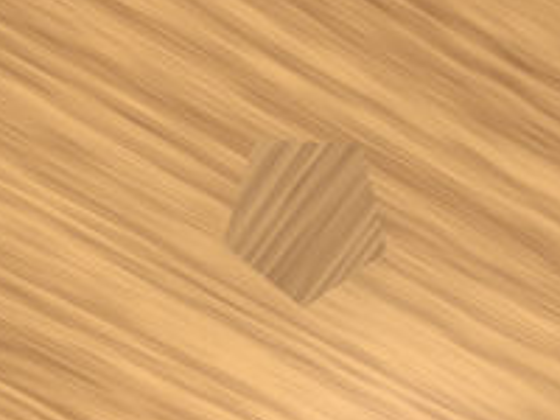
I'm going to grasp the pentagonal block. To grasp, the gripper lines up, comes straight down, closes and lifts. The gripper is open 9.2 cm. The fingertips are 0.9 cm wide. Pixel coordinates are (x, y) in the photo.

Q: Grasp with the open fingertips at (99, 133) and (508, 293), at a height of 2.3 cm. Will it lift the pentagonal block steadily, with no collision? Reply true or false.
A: false
